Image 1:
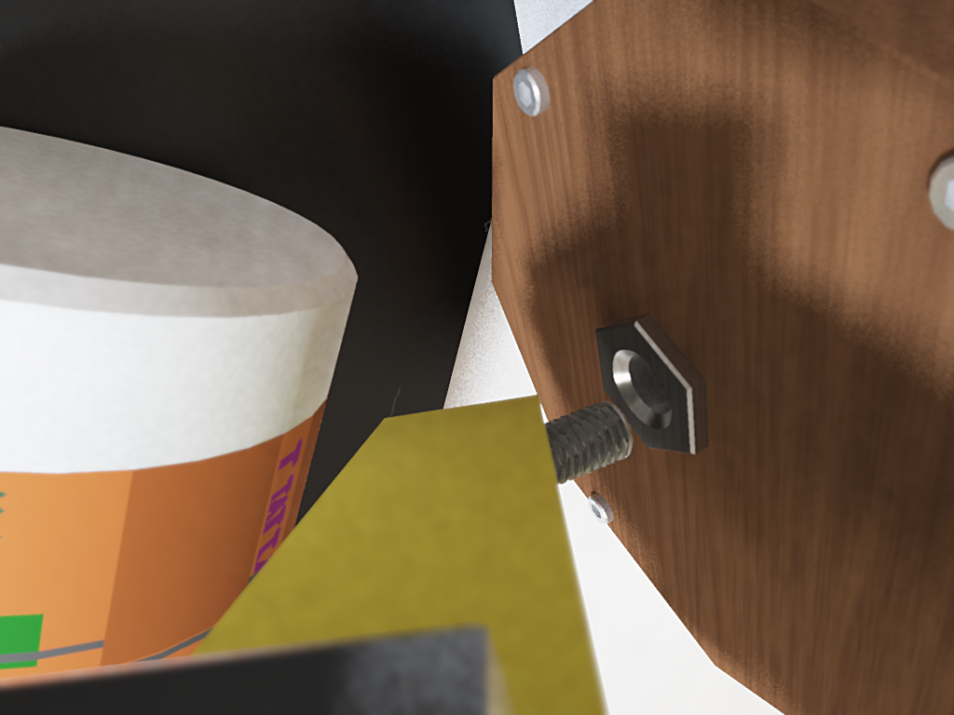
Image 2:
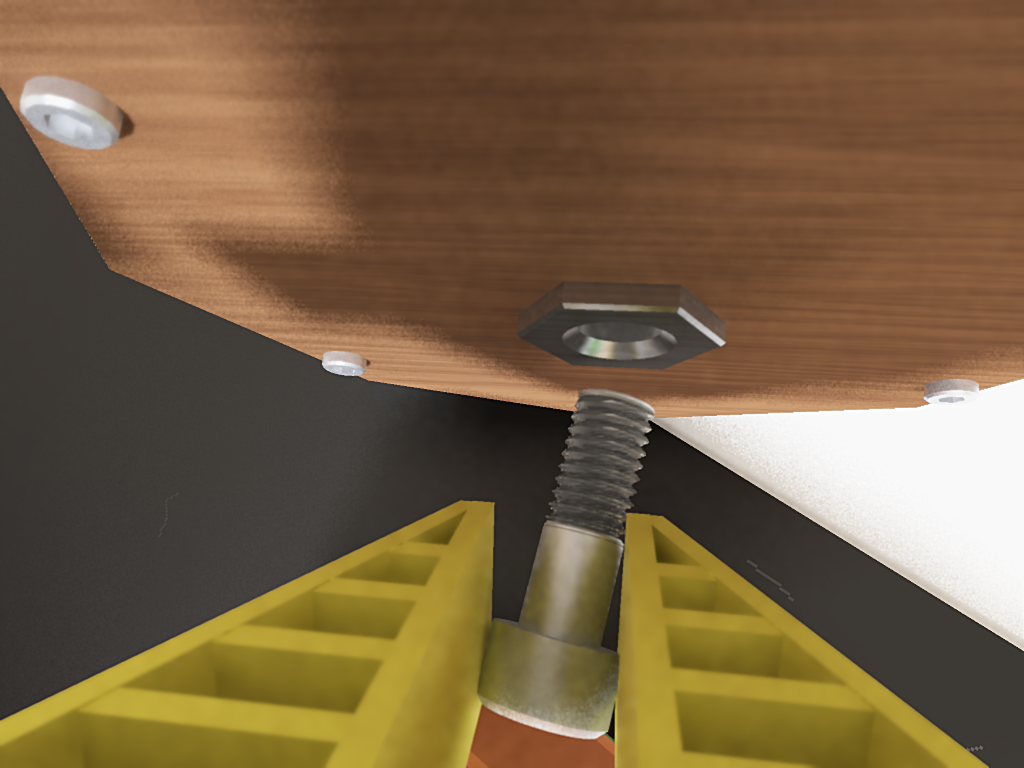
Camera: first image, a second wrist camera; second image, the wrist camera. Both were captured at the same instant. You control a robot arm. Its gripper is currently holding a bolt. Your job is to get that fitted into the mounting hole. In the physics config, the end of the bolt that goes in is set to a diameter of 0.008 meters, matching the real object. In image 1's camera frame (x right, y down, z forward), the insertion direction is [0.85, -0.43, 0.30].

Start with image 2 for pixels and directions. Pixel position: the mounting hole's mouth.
(618, 342)
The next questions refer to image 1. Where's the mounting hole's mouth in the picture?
(641, 389)
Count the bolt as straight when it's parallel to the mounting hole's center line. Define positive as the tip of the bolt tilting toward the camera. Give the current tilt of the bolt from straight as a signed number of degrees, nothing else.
-8
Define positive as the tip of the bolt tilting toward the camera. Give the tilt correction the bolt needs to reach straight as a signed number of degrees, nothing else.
8
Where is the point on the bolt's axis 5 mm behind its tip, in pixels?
(582, 441)
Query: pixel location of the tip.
(614, 429)
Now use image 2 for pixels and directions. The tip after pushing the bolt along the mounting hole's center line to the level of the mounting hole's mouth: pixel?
(620, 329)
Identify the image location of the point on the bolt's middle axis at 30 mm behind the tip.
(538, 716)
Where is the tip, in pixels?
(616, 401)
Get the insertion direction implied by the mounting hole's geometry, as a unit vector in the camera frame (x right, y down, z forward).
[0.08, -0.96, 0.27]
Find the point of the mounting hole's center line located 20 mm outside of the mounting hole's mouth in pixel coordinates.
(609, 532)
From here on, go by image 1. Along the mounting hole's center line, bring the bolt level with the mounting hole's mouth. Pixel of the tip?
(659, 403)
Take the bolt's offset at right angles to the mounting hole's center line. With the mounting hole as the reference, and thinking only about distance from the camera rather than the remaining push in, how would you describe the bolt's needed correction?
Further from the camera
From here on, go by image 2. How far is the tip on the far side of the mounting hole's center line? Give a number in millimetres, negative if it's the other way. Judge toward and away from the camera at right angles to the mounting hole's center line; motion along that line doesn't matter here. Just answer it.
-3.7
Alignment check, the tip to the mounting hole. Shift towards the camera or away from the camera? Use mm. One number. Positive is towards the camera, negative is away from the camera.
-3.7
